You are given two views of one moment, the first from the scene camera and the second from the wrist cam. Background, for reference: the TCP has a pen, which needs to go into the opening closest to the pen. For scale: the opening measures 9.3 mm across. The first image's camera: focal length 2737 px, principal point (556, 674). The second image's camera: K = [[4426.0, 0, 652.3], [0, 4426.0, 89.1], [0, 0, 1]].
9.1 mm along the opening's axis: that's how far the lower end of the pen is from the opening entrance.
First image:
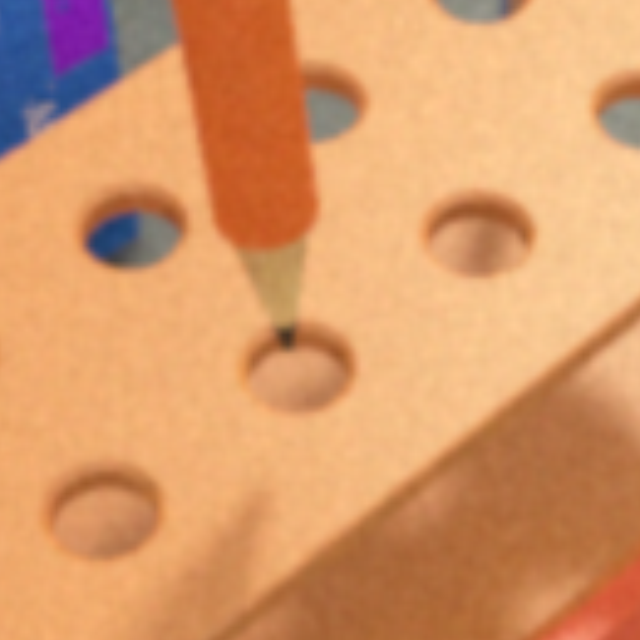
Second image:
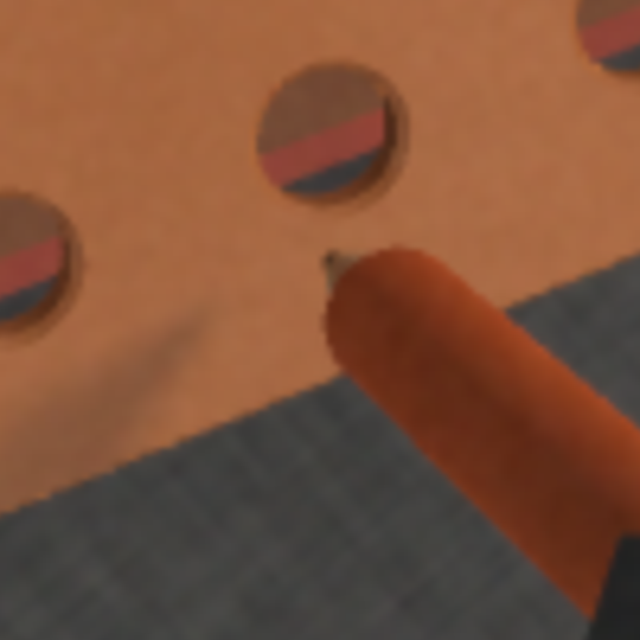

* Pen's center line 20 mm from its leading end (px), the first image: (259, 172)
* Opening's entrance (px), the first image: (297, 366)
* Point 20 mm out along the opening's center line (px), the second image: (423, 238)
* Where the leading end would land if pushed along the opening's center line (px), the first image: (292, 415)
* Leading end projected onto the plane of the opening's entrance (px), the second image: (290, 214)
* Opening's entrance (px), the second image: (330, 141)

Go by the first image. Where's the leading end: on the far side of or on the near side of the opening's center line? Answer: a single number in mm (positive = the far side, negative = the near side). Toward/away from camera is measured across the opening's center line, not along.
-5.3
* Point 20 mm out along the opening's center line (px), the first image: (287, 212)

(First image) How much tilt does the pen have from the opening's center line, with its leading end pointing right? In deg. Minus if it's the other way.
4

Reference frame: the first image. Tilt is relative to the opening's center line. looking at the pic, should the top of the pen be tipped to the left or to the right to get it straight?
right
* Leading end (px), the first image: (288, 348)
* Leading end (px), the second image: (330, 258)

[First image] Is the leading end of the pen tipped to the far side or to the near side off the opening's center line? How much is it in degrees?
4 degrees to the near side

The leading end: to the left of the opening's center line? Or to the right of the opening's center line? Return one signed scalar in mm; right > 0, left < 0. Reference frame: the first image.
-0.6

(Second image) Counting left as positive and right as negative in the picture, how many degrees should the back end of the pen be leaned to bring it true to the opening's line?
-2°

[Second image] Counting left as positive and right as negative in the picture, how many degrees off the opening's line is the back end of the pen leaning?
2°
